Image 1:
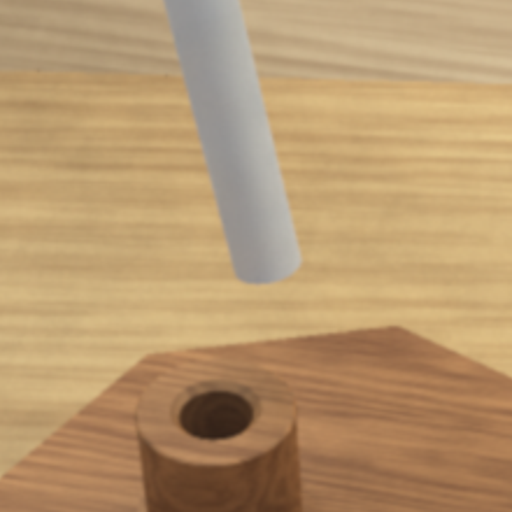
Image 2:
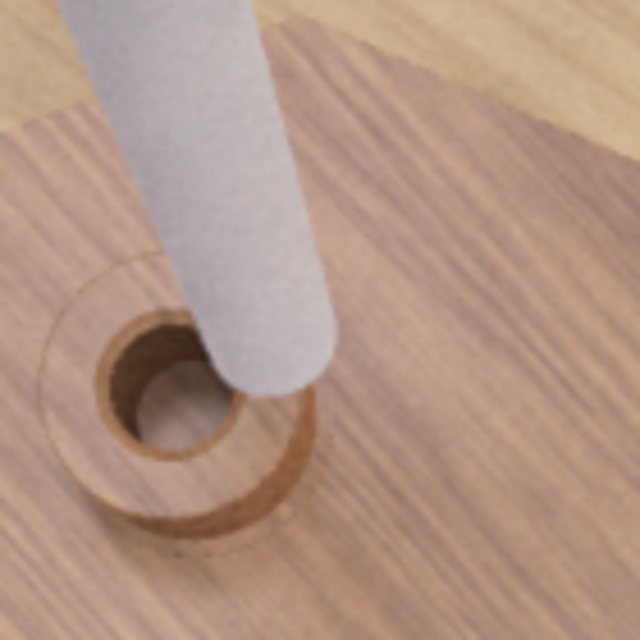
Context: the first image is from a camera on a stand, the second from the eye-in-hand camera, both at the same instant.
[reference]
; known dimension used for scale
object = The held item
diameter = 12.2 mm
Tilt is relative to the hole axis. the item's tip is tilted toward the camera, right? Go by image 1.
yes
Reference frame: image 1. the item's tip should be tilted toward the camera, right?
no
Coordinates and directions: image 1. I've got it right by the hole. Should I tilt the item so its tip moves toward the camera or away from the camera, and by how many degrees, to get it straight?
Tip away from the camera, 8°
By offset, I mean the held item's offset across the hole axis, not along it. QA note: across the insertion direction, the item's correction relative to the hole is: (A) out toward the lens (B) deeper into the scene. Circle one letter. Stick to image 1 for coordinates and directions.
A
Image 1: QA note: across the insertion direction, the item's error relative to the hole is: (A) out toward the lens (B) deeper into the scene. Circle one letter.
B
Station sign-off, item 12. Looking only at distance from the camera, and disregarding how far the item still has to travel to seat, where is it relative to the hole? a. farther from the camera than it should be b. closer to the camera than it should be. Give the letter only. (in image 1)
a
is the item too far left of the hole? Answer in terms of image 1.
no
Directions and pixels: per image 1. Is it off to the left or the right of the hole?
right
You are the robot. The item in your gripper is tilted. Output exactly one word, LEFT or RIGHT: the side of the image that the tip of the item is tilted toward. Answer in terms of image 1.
RIGHT
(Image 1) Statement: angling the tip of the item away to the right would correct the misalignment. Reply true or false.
false
